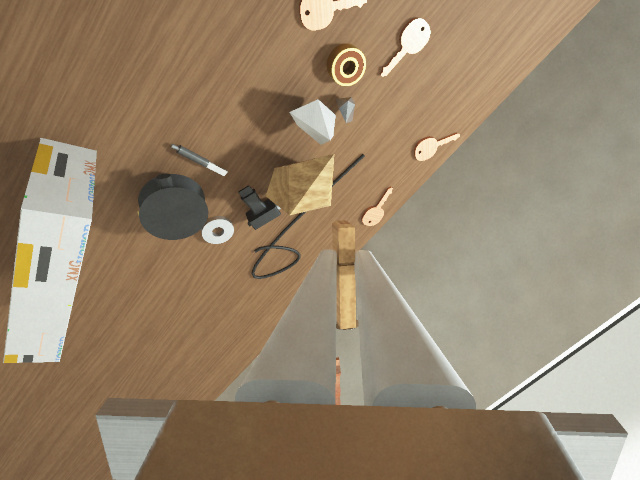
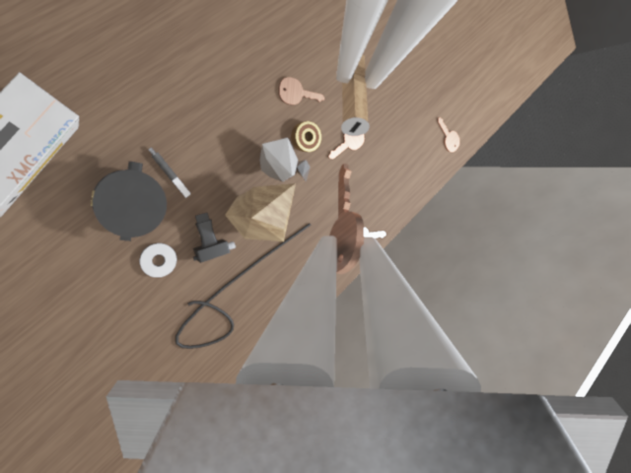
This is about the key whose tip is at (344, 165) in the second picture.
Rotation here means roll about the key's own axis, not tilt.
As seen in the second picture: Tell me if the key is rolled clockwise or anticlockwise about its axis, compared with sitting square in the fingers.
clockwise
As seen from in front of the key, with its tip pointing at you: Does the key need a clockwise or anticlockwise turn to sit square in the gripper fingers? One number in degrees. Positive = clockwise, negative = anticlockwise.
+28
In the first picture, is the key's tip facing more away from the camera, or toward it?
toward
